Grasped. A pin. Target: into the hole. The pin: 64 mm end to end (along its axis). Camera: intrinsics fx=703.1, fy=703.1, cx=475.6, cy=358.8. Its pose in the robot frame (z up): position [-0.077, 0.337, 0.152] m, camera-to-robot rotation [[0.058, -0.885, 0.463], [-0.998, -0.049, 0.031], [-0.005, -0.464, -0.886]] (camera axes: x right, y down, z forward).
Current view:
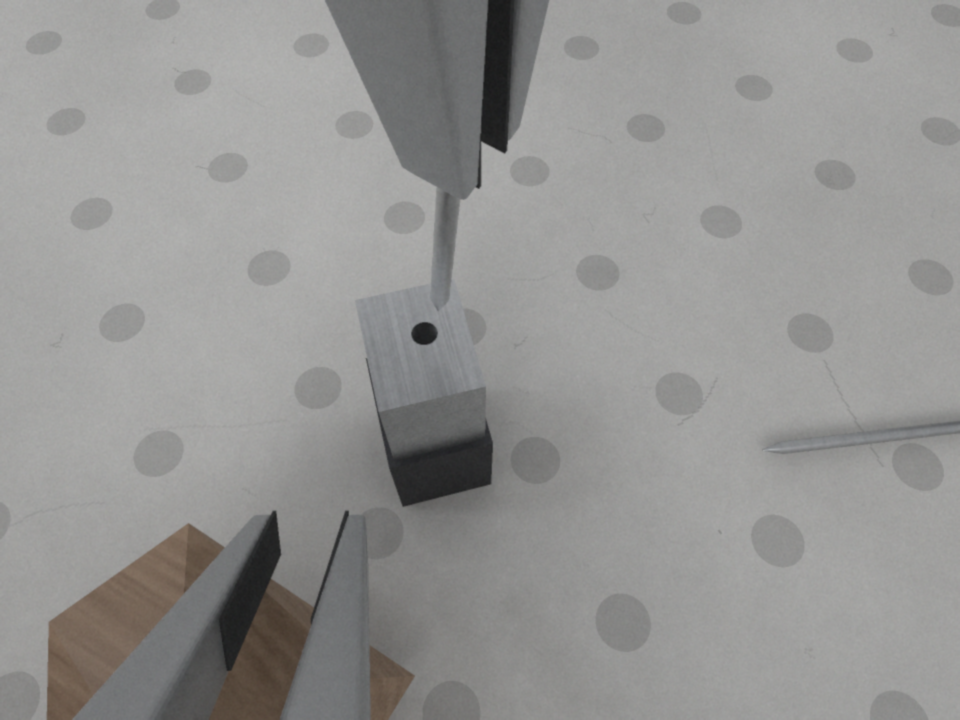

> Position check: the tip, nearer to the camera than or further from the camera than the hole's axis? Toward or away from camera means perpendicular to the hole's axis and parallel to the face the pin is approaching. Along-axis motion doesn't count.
nearer
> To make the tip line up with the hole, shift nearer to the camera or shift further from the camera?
further
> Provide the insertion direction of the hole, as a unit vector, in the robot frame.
[0.00, 0.00, -1.00]
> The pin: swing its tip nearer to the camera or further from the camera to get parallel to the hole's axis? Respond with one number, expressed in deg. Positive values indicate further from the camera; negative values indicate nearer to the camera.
-5.3
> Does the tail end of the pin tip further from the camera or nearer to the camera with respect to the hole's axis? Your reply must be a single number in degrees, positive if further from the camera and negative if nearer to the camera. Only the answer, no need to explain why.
-5.3
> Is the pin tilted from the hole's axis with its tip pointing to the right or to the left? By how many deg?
left, 4.6 degrees
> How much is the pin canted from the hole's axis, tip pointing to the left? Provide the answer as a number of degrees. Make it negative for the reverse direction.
4.6
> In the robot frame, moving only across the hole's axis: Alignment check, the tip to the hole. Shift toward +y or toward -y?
+y
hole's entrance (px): (424, 333)
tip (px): (438, 310)
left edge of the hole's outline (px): (411, 335)
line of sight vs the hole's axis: 30.0 degrees
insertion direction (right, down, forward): [0.01, 0.46, 0.89]
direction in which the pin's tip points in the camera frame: [-0.09, 0.39, 0.92]
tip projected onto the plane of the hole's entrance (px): (441, 341)
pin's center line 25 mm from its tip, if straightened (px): (428, 205)
